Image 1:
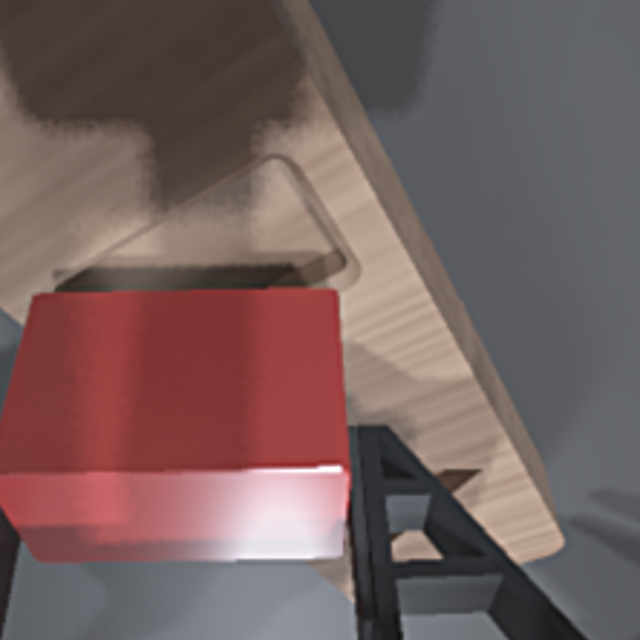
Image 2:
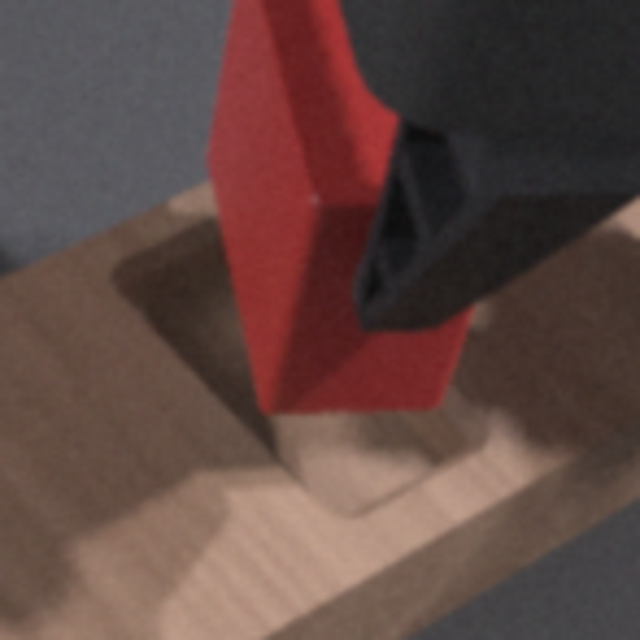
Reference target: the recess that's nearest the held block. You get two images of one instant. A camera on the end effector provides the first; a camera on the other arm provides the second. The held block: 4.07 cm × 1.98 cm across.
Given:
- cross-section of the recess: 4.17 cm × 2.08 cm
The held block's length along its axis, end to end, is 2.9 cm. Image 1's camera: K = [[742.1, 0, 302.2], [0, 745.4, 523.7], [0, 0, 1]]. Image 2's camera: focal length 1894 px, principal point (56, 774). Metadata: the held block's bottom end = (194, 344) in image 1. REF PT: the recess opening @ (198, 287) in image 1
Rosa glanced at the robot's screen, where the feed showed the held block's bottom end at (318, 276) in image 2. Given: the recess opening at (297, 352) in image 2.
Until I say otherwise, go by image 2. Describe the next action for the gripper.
Twist the held block 29 deg anticlockwise, as seen from its rear end. Then slide it straight in.
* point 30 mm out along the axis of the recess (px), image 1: (189, 443)
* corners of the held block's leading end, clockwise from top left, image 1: (28, 291), (339, 286), (335, 389), (70, 394)
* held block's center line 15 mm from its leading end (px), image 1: (187, 427)
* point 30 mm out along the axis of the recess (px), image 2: (351, 155)
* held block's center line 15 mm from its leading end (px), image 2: (344, 172)
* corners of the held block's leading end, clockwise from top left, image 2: (204, 154), (369, 150), (443, 410), (262, 418)
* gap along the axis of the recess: 12.3 mm
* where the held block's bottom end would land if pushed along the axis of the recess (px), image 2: (297, 351)
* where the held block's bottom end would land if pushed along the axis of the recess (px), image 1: (197, 286)

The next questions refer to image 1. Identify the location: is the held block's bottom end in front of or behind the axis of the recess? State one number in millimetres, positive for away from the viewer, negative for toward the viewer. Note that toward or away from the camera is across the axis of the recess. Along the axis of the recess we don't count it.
-0.1
